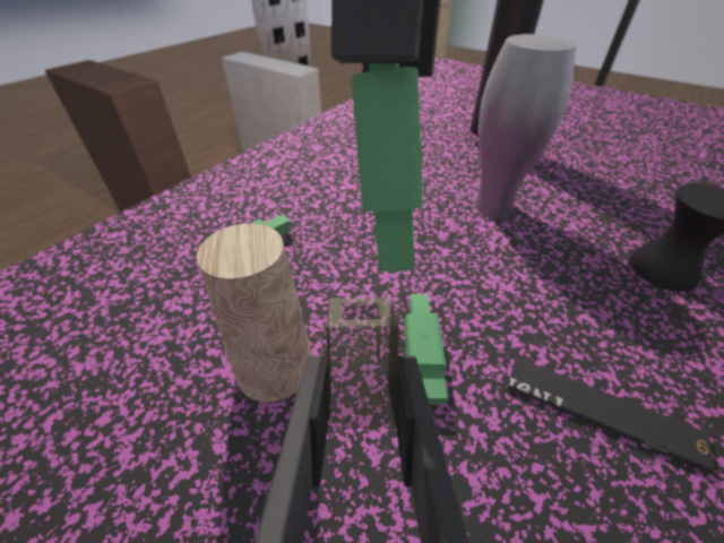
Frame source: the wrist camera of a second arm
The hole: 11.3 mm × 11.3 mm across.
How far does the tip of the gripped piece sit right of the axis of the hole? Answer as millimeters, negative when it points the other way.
11
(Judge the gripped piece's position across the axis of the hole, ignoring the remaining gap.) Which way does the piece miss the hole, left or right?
right
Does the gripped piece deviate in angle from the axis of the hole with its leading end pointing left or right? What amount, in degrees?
5° right
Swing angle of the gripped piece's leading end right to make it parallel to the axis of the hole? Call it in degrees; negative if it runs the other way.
-5
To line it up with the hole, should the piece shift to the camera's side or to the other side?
the camera's side
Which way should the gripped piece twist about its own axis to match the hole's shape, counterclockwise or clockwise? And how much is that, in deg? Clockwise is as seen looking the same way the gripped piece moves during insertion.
12° counterclockwise
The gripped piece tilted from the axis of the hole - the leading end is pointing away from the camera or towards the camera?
Towards
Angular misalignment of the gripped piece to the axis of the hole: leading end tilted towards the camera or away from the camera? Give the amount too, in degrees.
4° towards
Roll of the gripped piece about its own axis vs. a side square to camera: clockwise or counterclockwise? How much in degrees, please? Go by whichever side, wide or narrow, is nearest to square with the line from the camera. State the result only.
5° clockwise
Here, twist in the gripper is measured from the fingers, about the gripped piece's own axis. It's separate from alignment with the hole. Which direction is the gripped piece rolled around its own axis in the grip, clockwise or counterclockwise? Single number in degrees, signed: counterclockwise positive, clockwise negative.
9
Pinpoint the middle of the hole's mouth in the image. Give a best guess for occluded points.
(361, 310)
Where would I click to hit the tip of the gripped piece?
(397, 267)
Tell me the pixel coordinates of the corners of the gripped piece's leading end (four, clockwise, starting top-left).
(383, 263), (414, 262), (413, 270), (379, 272)
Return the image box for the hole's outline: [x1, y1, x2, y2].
[343, 303, 380, 318]
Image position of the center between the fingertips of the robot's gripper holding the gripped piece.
(387, 69)
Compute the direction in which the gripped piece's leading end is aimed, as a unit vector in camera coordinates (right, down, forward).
[0.08, 0.96, 0.26]
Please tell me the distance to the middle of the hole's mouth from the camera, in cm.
11.9 cm
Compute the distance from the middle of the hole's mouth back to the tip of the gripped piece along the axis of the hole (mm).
13
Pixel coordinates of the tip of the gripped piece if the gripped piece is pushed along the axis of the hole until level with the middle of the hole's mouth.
(396, 303)
